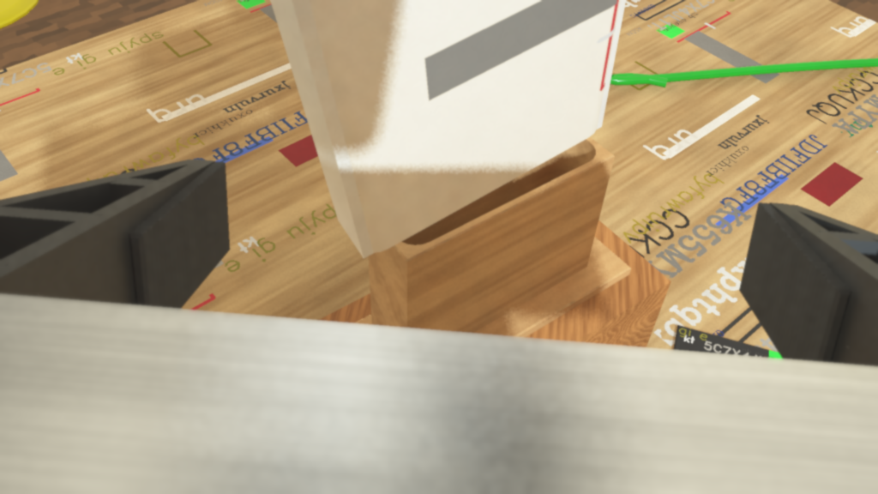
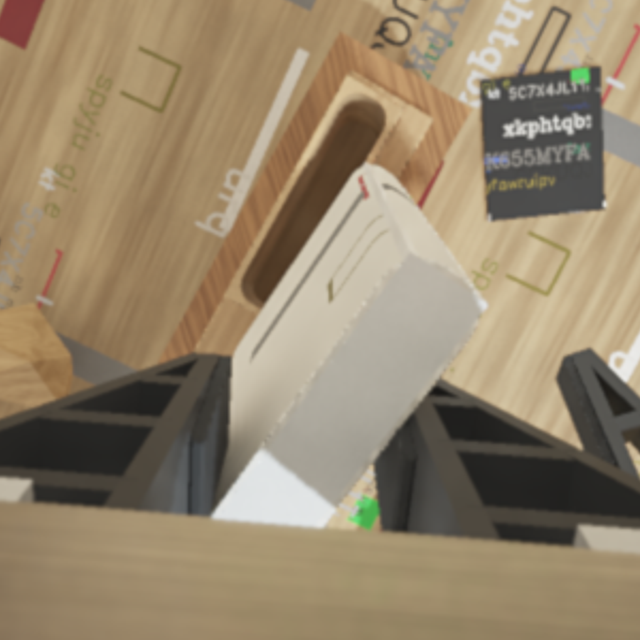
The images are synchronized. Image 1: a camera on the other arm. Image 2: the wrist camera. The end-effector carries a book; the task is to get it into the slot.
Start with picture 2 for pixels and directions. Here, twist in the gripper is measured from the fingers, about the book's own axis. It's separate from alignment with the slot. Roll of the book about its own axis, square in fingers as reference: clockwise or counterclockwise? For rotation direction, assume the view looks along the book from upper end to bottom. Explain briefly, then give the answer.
Across its bottom, its midline runs from (292, 264) to (335, 293)
Square in the fingers, that would run from (288, 277) to (339, 281)
So it's rolled about 30° clockwise
Final answer: Clockwise
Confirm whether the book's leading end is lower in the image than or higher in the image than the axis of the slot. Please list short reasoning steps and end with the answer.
Bottom at (313, 279), slot at (311, 204)
Gap along the axis ≈ 23.2 mm
Pushed straight in, it lands at (315, 280)
Its miss has a component of 76.3 px down in the image
Scale that way ≈ 3.4 px/mm
Offset = 76.3 / 3.4 = 22.4 mm
Final answer: Lower
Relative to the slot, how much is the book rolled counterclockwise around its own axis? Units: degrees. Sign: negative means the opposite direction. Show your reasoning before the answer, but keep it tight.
Across its bottom, its midline runs from (292, 264) to (335, 293)
Matched to the slot, that would run from (291, 266) to (336, 292)
So it's rolled about 4° clockwise
Final answer: -4
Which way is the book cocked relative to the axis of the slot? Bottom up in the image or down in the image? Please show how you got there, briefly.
Bottom at (313, 279)
50 mm back along its center line: (311, 328)
If it were straight, that would be at (308, 275)
The difference has a component of 52.9 px down in the image
At about 4.61 px/mm, that's 52.9 / 4.61 = 11.5 mm
Its upper end leans asin(11.5 / 50) = 13° that way, so its bottom points up in the image
Final answer: Up
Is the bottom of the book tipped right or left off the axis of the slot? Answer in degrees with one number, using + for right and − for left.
-1
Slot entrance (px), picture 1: (496, 183)
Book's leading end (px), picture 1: (475, 171)
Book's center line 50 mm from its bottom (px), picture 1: (471, 12)
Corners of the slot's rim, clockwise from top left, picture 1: (377, 216), (569, 126), (604, 153), (409, 252)
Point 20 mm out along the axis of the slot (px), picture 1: (502, 127)
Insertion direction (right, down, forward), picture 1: [-0.04, 0.68, 0.73]
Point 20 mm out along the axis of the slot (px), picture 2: (310, 196)
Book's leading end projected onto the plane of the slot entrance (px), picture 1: (469, 237)
